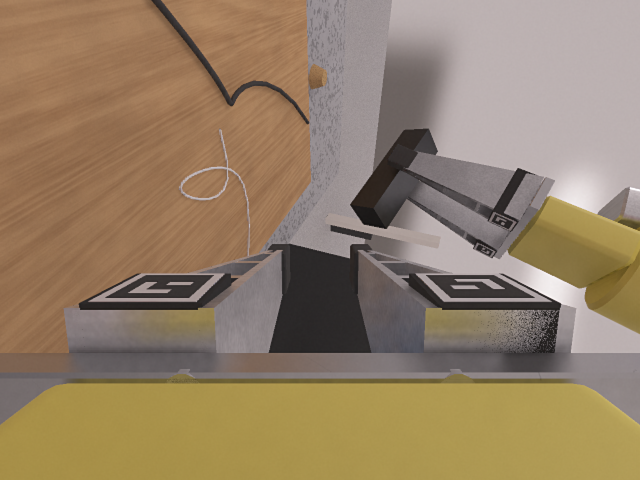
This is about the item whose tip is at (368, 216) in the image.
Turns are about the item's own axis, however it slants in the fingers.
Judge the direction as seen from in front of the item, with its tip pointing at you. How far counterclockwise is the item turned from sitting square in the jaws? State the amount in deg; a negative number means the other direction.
28
